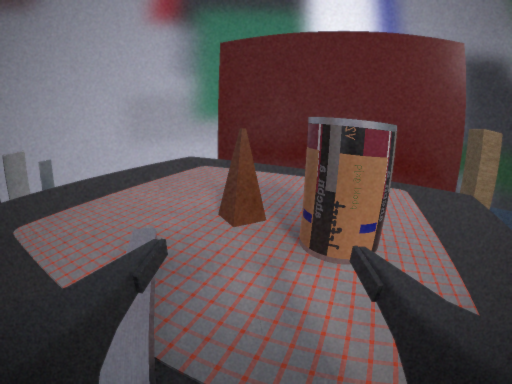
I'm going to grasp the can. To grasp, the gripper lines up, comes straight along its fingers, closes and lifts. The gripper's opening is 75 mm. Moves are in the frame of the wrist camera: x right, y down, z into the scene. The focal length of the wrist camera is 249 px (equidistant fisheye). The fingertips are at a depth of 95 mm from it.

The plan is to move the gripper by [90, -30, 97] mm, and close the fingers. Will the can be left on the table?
Yes

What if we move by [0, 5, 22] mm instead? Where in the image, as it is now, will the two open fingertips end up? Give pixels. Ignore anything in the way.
[182, 246] and [333, 252]

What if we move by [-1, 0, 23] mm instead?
[181, 237] and [332, 242]

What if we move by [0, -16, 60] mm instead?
[198, 202] and [317, 207]

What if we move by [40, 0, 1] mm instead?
[265, 248] and [425, 245]

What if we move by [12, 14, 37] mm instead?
[212, 257] and [345, 260]

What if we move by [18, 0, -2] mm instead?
[209, 249] and [391, 251]

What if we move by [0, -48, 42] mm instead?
[192, 147] and [323, 151]

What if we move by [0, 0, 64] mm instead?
[200, 226] and [315, 230]
